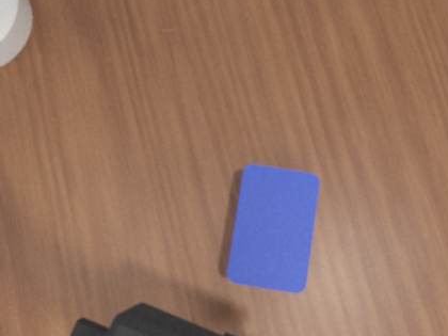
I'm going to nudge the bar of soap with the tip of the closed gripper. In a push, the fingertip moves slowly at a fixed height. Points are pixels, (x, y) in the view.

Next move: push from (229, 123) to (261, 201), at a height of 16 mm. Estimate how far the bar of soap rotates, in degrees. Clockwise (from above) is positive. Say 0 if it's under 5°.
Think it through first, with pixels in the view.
In the view, it goes mostly down.
The center of mass is at (272, 228).
The push's line passes through the center of mass.
Pushing down, through the center of mass, slides it with almost no turn.
Answer: 0
